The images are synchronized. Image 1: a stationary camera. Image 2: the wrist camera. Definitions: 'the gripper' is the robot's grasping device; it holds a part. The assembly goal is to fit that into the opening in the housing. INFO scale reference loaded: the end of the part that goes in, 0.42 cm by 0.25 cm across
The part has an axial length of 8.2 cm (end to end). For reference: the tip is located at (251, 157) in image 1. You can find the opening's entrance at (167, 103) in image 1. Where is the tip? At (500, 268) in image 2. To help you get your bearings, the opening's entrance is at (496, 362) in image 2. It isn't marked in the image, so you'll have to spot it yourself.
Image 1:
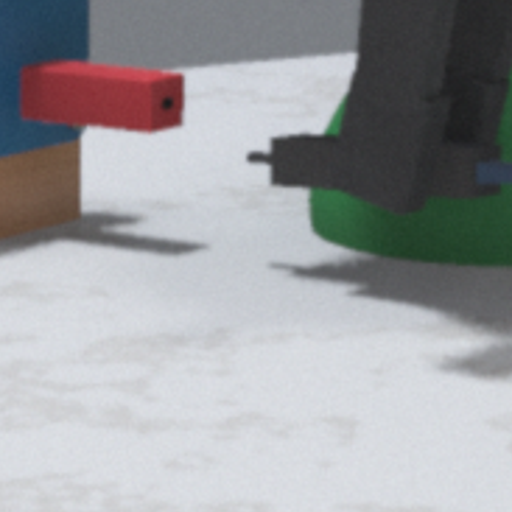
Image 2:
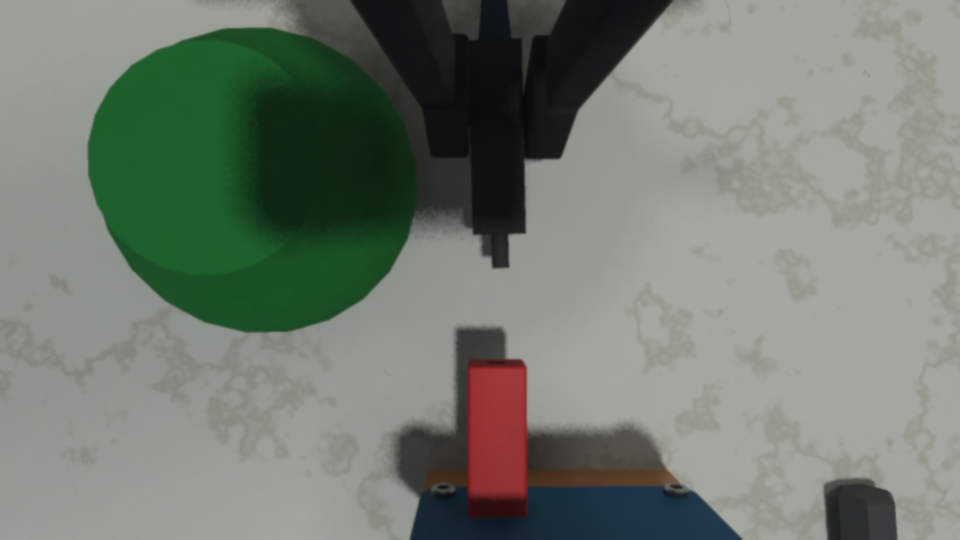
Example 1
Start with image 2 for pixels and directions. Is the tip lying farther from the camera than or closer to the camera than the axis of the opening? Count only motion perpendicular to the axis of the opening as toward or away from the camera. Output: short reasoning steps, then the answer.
Image 2: tip at (500, 268), opening at (496, 362)
Image 1: tip at (251, 157), opening at (167, 103)
Let g be the gap along the axis, d the offset away from image 2's camera, and s the offset to the right in image 2
s ≈ 0.9 mm
In image 2 it looks 22.4 mm out along the axis: 0.99 g + 0.15 d = 22.4
In image 1 it looks 8.8 mm across the axis (down is positive): 0.99 d + 0.14 s = 8.8
Solving: g = 21.3 mm, d = 8.8 mm
Final answer: farther
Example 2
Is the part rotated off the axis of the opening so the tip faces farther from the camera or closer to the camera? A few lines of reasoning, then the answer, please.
If it were straight, the part would be seen about 90° from end-on
It's seen about 88° from end-on
Its rear end leans 90 - 88 = 2° closer to the camera, so its tip points farther from the camera
Final answer: farther
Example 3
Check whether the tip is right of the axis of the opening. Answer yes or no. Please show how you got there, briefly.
Tip at (500, 268), opening at (496, 362)
Gap along the axis ≈ 21.3 mm
Pushed straight in, it lands at (500, 356)
Its miss has a component of 3.9 px right
Scale that way ≈ 4.3 px/mm
Offset = 3.9 / 4.3 = 0.9 mm
Final answer: yes
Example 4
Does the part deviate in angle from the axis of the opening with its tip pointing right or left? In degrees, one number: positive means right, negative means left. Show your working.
Tip at (500, 268)
50 mm back along its center line: (495, 57)
If it were straight, that would be at (500, 60)
The difference has a component of 5.2 px left
At about 4.19 px/mm, that's 5.2 / 4.19 = 1.2 mm
Its rear end leans asin(1.2 / 50) = 1° that way, so its tip points right
Final answer: 1
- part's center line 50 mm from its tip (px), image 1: (474, 170)
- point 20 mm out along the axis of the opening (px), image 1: (249, 112)
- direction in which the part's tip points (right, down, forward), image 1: [-0.82, -0.11, 0.56]
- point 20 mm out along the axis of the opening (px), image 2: (496, 273)
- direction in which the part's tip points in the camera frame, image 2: [0.03, 1.00, 0.04]
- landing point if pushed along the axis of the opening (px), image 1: (163, 146)
